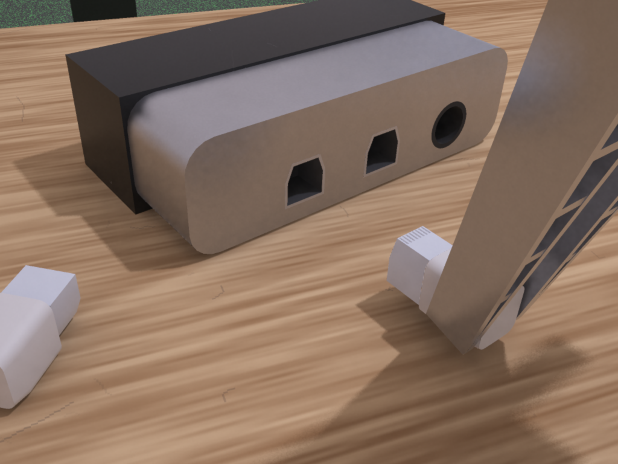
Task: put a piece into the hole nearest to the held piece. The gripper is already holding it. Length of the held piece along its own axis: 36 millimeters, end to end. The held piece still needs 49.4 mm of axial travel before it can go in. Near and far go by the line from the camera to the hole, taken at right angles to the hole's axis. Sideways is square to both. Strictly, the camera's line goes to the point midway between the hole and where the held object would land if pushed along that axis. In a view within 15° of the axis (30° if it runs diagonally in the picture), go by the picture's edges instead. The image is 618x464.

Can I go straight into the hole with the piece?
Yes. It's lined up and straight, so push it straight in.
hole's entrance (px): x=305, y=180
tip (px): x=406, y=251
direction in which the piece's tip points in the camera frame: [-0.62, -0.48, 0.62]
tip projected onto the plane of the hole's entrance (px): x=305, y=180
